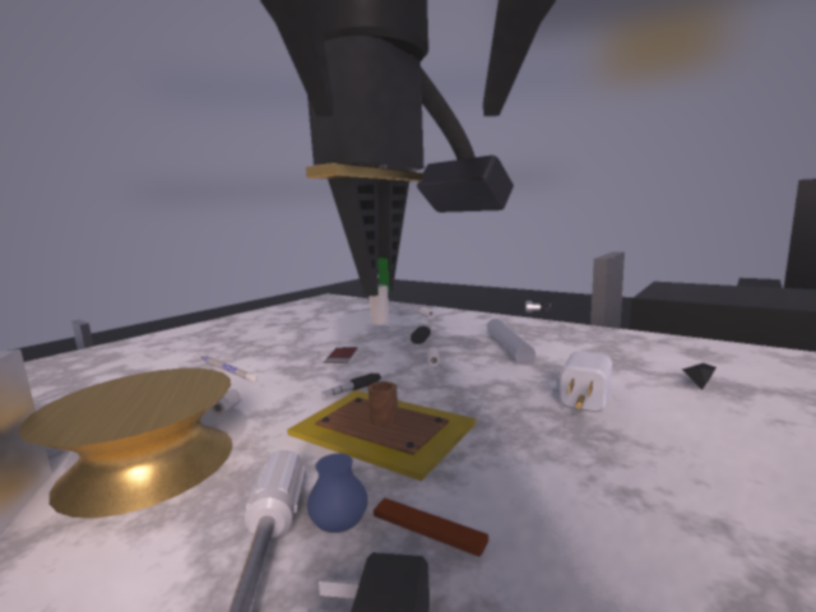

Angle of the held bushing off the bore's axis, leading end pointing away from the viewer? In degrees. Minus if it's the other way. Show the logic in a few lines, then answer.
If it were straight, the held bushing would be seen about 76° from end-on
It's seen about 77° from end-on
Its rear end leans 77 - 76 = 1° away from the viewer, so its leading end points toward the viewer
So: -1
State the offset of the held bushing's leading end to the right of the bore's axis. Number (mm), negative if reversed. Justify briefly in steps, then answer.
Leading end at (380, 321), bore at (382, 387)
Gap along the axis ≈ 47.4 mm
Pushed straight in, it lands at (384, 389)
Its miss has a component of 2.1 px to the right
Scale that way ≈ 1.46 px/mm
Offset = 2.1 / 1.46 = 1.4 mm
So: 1.4
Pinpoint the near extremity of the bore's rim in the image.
(382, 391)
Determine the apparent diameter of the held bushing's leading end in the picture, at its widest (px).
18
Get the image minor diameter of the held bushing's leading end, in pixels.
4
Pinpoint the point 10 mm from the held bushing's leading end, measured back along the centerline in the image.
(379, 307)
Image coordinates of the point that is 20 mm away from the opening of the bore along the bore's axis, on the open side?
(380, 359)
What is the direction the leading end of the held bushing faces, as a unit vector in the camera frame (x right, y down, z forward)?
[0.06, 0.98, 0.19]
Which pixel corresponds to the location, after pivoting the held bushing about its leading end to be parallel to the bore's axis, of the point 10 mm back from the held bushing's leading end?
(379, 307)
